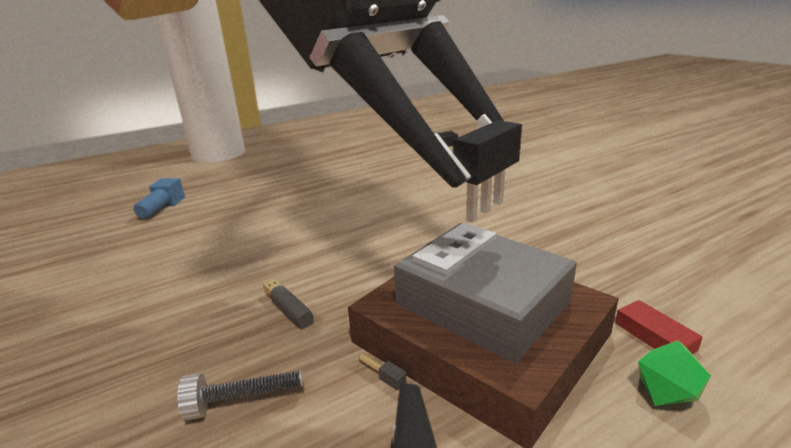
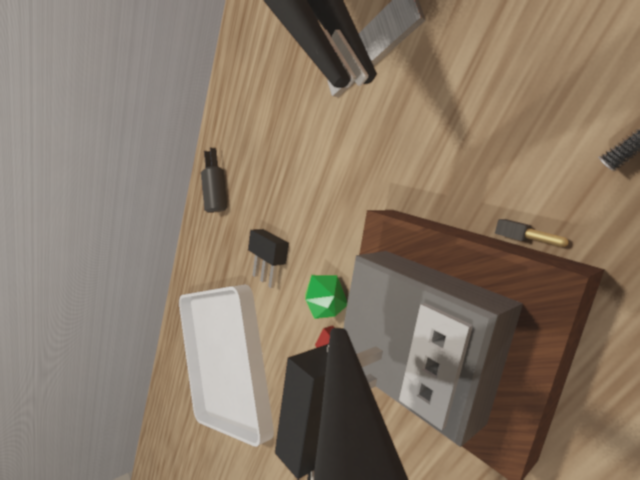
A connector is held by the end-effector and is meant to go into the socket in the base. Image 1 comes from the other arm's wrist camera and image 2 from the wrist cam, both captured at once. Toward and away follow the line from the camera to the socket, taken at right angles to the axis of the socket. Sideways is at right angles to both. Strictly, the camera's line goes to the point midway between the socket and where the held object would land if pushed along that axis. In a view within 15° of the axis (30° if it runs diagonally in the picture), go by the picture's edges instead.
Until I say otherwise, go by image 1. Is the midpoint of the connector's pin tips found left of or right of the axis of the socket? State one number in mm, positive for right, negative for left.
13.8
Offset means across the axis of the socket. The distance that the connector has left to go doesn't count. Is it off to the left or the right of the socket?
right
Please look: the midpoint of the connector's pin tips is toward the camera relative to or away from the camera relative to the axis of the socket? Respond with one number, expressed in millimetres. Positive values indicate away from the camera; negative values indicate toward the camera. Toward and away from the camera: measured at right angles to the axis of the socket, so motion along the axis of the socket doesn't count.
-0.9
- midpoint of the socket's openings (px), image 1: (455, 243)
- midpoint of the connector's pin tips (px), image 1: (485, 211)
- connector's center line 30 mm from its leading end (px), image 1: (488, 152)
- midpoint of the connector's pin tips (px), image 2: (372, 380)
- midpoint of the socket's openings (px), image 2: (431, 366)
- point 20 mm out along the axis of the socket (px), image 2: (400, 382)
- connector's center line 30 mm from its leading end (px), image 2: (314, 408)
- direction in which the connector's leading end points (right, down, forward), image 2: [0.74, -0.07, 0.67]
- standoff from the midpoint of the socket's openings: 19.3 mm
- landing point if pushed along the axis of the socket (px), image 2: (402, 365)
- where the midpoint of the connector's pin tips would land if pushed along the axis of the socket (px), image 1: (483, 246)
